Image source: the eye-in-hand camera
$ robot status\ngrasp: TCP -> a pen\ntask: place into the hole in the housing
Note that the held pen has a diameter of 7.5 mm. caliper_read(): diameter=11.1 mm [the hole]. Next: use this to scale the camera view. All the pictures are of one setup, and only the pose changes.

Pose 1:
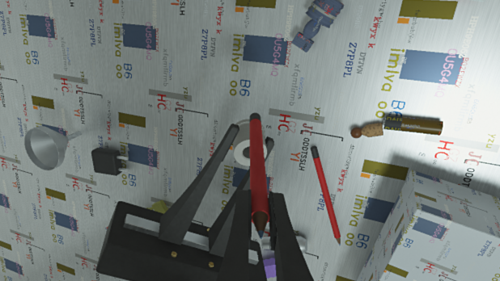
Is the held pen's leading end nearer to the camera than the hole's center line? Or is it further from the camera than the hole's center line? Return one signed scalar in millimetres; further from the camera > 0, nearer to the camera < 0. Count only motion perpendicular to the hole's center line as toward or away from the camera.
-29.8
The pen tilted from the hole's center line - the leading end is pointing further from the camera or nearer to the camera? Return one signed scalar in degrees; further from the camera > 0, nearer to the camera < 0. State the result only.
12.3
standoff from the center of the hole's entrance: 1.0 mm

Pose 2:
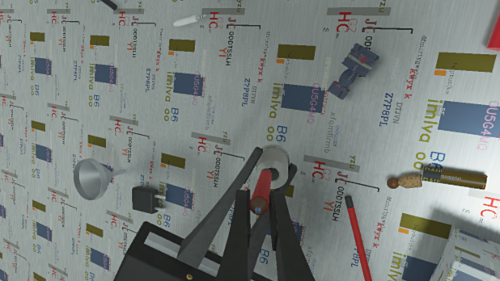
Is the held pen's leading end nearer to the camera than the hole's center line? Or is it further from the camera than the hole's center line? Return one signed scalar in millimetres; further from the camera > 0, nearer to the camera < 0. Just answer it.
-8.6
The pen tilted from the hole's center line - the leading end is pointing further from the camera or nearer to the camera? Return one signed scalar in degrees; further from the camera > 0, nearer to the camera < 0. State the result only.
21.7
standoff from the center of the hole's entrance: 14.5 mm
